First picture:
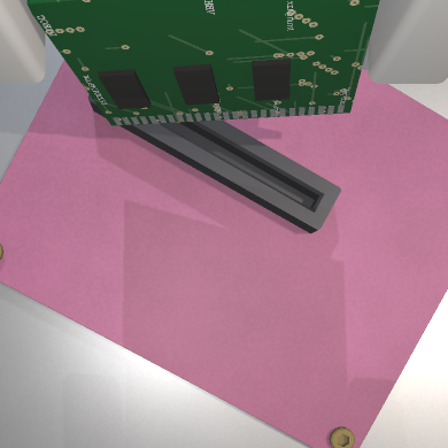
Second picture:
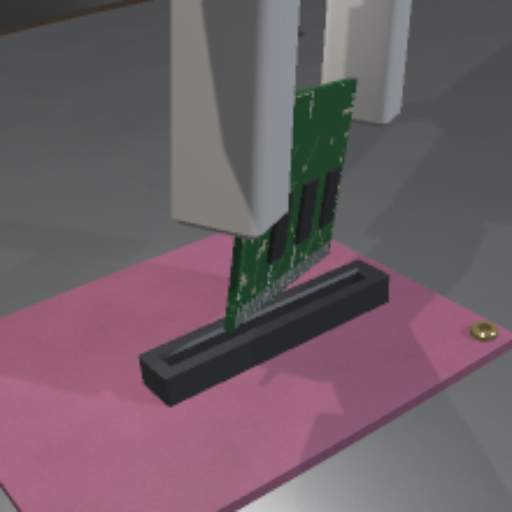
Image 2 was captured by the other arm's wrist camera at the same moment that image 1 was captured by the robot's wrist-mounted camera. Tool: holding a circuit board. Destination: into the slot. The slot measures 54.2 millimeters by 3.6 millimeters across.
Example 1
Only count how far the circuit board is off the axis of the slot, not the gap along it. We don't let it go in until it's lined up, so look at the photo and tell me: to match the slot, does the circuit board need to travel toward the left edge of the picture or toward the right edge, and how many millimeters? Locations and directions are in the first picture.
Toward the left edge, 0.8 mm
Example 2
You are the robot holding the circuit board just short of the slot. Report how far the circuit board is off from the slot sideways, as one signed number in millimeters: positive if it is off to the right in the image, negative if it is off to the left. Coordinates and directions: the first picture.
+0.8 mm
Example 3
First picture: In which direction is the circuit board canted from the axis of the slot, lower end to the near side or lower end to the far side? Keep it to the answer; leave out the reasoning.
Near side
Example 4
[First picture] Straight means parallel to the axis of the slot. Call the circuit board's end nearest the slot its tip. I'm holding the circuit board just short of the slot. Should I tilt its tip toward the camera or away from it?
Away from the camera.
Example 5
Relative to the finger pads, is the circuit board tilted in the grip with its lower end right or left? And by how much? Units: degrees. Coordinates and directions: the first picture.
Right, 8 deg
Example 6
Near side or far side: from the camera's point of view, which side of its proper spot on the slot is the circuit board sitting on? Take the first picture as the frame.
Far side
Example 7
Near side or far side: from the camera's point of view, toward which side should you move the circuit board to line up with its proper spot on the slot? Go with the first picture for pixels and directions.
Near side
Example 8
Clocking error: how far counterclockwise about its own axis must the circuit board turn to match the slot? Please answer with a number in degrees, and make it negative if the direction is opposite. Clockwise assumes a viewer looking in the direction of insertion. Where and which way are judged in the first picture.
-28
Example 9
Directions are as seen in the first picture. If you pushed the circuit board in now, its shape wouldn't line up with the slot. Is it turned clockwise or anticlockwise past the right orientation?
It's turned anticlockwise past it.
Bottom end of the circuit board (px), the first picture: (227, 116)
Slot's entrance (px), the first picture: (216, 144)
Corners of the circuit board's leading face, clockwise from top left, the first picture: (114, 119), (347, 106), (347, 113), (114, 126)
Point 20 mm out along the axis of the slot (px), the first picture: (223, 115)
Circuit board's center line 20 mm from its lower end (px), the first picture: (216, 67)
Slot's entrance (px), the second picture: (271, 313)
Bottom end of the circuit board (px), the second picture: (282, 287)
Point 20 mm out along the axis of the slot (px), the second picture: (266, 231)
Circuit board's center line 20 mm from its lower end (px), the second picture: (295, 197)
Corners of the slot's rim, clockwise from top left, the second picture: (162, 356), (357, 269), (367, 275), (171, 364)
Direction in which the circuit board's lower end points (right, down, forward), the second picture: [-0.15, 0.90, 0.40]
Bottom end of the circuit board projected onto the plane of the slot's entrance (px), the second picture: (284, 320)
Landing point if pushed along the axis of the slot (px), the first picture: (224, 128)
